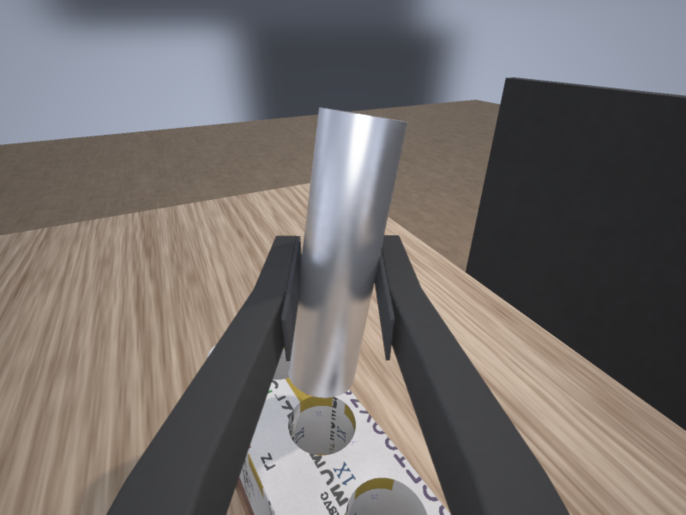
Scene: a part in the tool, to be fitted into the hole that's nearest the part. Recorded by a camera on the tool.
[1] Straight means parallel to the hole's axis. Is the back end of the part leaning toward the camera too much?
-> No

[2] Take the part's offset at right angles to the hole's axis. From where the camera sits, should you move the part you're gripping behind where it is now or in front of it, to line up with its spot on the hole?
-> In front

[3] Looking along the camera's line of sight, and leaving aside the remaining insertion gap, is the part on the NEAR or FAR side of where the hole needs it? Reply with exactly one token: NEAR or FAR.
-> FAR

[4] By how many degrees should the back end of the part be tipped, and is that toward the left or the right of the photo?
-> 6°, toward the left.

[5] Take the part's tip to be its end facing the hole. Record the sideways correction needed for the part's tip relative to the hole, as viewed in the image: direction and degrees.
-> Right, 6°

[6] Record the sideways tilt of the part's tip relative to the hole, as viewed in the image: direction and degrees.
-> Left, 6°

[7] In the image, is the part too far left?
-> Yes

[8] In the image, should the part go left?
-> No

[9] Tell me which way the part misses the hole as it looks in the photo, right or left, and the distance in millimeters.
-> Left, 1 millimeter
